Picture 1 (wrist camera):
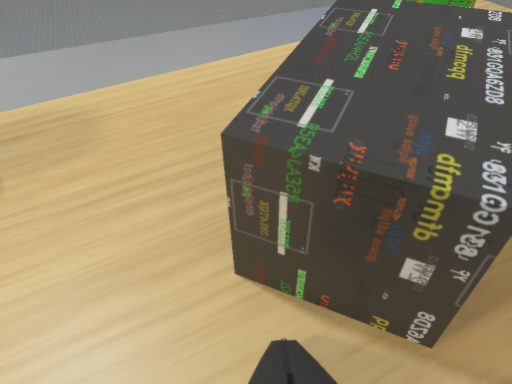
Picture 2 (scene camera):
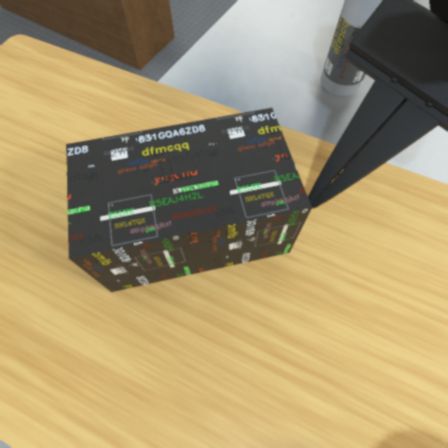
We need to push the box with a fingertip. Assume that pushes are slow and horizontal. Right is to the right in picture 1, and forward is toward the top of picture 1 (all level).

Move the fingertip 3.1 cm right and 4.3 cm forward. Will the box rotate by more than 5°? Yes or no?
No

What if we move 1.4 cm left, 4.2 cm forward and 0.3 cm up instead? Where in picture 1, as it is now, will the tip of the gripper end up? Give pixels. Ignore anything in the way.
[251, 261]
